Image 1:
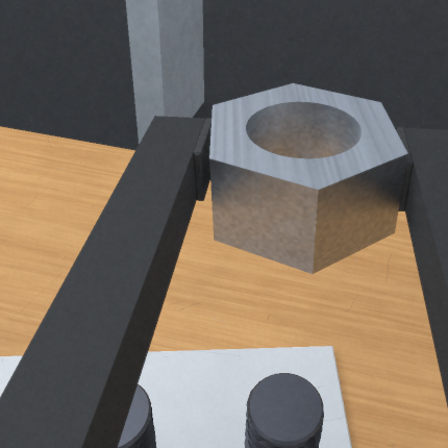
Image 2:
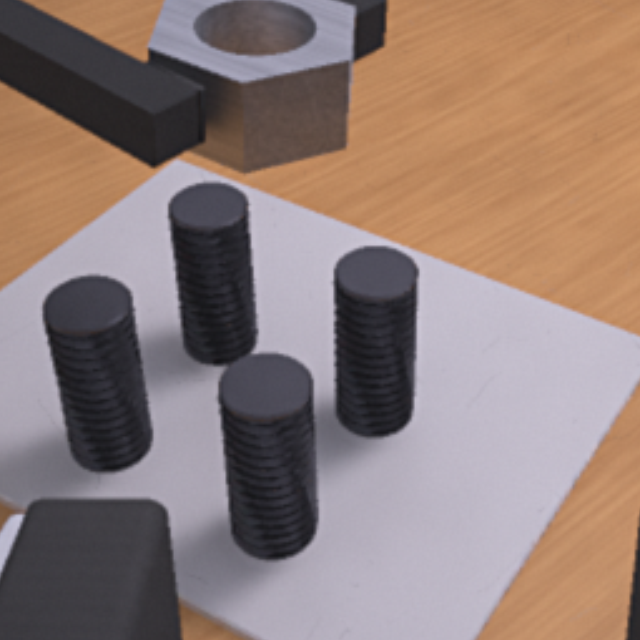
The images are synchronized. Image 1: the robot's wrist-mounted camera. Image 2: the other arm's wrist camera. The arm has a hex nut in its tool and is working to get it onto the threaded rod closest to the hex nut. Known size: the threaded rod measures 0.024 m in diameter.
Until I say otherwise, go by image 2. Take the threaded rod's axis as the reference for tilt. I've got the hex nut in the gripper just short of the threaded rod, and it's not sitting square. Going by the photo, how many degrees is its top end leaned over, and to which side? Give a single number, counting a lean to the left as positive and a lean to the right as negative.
-3°
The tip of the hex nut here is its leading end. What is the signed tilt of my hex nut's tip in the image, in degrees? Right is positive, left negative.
-3°
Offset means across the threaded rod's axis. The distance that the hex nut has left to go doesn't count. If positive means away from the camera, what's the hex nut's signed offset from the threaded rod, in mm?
+0.8 mm
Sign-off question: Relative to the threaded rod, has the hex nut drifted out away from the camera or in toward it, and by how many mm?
Out away from the camera, 0.8 mm
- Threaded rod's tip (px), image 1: (285, 405)
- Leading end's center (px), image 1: (299, 205)
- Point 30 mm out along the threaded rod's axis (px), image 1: (293, 340)
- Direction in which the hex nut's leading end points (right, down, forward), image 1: [-0.03, 0.86, 0.51]
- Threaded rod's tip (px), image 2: (265, 383)
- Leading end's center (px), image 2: (256, 115)
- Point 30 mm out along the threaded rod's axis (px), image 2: (259, 288)
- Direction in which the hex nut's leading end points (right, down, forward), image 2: [-0.06, 0.80, 0.60]
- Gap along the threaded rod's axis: 76.1 mm
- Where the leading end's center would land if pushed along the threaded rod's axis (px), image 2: (272, 380)
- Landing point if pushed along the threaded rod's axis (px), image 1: (279, 402)
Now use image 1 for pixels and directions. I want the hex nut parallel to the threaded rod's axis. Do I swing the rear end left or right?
Right
